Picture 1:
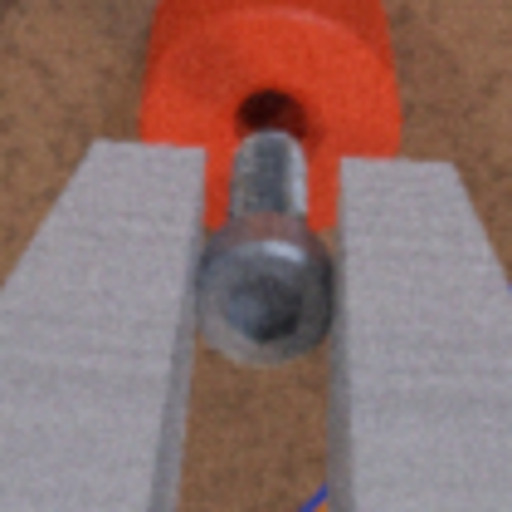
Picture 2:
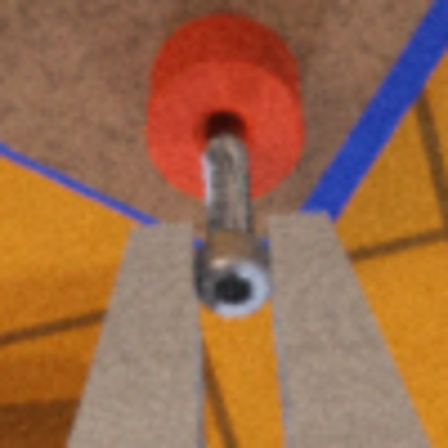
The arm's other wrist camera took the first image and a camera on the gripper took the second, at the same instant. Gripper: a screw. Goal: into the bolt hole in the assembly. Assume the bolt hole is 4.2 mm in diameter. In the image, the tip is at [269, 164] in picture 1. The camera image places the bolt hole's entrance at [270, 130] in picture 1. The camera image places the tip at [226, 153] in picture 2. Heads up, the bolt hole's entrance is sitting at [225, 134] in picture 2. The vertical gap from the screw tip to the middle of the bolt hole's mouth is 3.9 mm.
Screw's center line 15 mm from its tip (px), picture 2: [232, 258]
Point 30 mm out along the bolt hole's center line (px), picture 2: [226, 305]
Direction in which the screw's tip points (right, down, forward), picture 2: [0.07, -0.61, 0.79]
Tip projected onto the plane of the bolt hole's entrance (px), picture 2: [226, 134]
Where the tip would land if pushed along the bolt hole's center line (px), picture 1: [269, 130]
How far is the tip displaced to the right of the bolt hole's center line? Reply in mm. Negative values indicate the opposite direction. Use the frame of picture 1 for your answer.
-0.1
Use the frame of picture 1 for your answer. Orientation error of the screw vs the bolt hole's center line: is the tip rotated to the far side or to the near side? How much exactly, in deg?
Far side, 9 deg
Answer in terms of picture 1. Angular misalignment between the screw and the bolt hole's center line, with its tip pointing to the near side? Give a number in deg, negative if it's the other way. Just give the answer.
-9
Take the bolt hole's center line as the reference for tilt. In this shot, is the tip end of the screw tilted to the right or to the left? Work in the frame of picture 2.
It's tilted to the left.
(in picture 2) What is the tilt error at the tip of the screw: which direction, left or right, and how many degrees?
Left, 2°
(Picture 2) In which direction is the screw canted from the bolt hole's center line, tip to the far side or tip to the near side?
Near side
